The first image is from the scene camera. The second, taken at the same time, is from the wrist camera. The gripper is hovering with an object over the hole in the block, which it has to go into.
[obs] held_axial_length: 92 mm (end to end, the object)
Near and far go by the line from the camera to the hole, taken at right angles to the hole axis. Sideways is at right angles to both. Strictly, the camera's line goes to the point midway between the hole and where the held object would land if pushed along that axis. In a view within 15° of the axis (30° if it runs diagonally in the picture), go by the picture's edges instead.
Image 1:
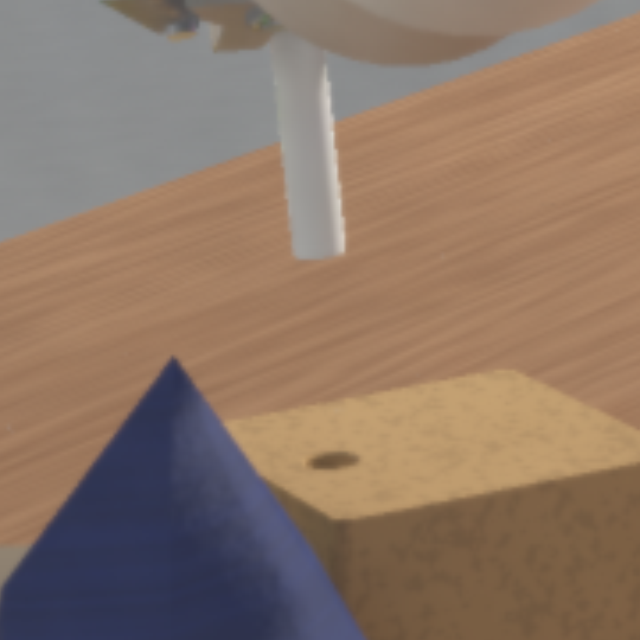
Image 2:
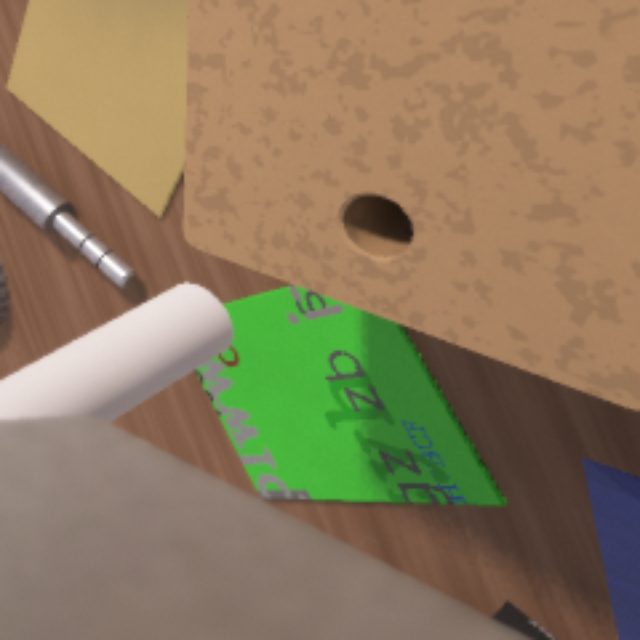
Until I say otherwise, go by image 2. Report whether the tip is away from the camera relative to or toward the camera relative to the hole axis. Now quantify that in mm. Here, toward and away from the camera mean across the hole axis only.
0.0 mm

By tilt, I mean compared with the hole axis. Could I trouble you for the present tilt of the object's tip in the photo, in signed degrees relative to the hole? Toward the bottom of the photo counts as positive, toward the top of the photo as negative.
-2°

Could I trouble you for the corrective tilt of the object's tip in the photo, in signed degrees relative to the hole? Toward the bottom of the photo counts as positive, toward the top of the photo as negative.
+2°

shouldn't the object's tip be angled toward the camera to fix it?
no

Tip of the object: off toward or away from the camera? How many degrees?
Toward, 2°

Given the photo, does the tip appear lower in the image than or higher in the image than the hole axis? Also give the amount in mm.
Lower, 0.1 mm
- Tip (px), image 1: (319, 252)
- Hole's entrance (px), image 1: (330, 460)
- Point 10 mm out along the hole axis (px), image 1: (327, 401)
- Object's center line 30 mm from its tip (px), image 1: (299, 68)
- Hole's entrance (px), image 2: (374, 227)
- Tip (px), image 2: (199, 318)
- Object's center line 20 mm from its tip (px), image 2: (64, 396)
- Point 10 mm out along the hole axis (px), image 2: (330, 250)
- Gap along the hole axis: 34.8 mm
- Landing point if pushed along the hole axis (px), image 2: (375, 227)
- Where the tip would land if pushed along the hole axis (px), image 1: (331, 460)
